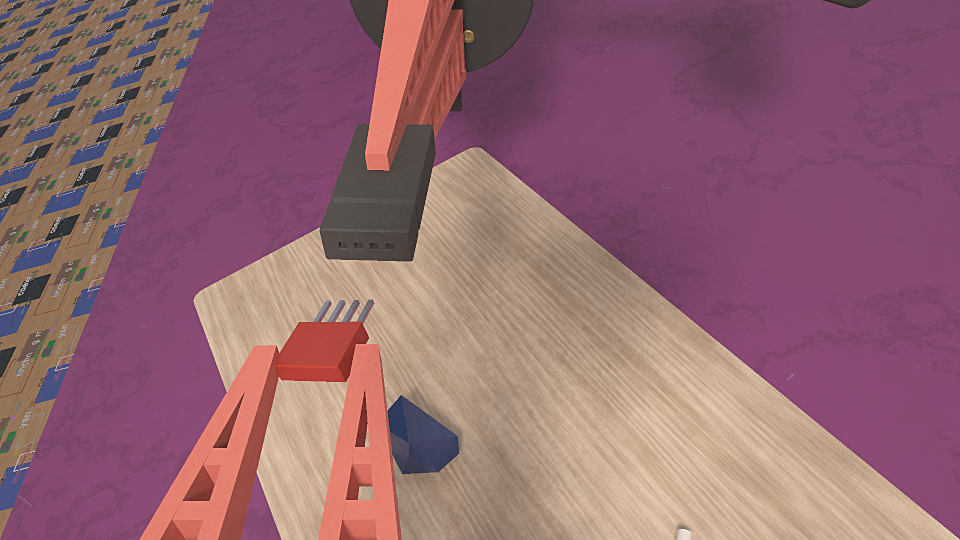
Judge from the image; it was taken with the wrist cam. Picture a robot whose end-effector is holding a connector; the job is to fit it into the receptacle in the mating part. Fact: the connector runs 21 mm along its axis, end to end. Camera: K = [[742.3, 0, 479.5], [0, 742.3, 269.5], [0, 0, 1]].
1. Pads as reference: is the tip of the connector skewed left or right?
Right

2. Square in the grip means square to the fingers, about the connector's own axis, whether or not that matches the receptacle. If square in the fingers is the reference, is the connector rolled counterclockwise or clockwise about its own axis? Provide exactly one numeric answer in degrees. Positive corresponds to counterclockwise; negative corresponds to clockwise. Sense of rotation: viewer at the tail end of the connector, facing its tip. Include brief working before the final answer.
Across its tip, its midline runs from [326, 302] to [373, 301]
Square in the fingers, that would run from [325, 297] to [375, 305]
So it's rolled about 13° counterclockwise
=> +13

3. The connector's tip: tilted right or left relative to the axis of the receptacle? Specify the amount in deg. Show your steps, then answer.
Tip at [349, 301]
20 mm back along its center line: [310, 370]
If it were straight, that would be at [328, 375]
The difference has a component of 19.2 px left
At about 5.19 px/mm, that's 19.2 / 5.19 = 3.7 mm
Its tail end leans asin(3.7 / 20) = 11° that way, so its tip points right
=> 11° right

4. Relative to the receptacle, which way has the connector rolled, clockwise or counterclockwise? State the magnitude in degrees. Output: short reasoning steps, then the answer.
Across its tip, its midline runs from [326, 302] to [373, 301]
Matched to the receptacle, that would run from [325, 297] to [375, 306]
So it's rolled about 13° counterclockwise
=> 13° counterclockwise

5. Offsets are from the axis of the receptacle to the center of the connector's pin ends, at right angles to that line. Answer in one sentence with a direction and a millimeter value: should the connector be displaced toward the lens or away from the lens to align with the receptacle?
It should be displaced 8.0 mm toward the lens.

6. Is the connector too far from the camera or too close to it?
Too far from the camera, by 8.0 mm.

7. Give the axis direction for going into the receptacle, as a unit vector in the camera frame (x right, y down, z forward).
[0.08, -0.69, 0.72]

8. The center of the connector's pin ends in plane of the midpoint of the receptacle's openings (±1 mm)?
No

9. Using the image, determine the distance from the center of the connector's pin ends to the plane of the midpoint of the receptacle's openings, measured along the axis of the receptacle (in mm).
9.6
